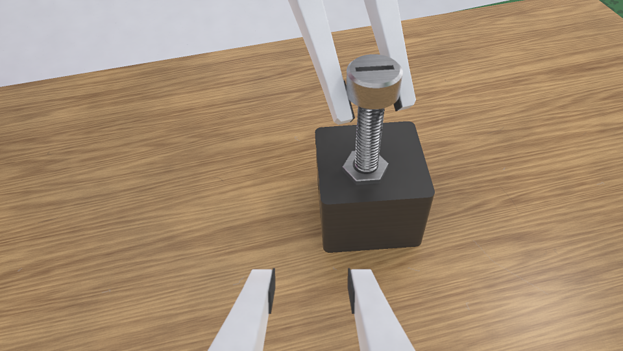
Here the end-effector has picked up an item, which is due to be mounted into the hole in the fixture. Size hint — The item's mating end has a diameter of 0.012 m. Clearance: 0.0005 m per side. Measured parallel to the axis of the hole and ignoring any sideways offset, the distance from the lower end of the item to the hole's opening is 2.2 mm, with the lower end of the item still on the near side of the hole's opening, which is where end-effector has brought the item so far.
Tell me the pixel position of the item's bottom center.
[366, 163]

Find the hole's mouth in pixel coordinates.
[365, 164]

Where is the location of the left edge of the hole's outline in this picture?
[352, 163]

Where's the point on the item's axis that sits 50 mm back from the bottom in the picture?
[373, 81]

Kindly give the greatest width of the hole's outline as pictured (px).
26 px

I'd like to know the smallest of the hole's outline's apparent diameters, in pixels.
19 px

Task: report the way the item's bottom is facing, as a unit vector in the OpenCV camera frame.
[0.03, 0.66, 0.75]

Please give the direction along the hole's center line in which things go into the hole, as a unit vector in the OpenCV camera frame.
[0.04, 0.65, 0.76]

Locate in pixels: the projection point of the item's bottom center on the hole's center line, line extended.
[365, 161]

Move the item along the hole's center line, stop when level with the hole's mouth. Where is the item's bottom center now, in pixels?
[366, 166]

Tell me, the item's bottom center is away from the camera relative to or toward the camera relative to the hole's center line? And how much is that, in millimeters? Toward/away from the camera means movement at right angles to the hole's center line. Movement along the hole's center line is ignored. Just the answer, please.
toward, 1.6 mm

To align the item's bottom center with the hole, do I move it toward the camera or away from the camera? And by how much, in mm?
away, 1.6 mm
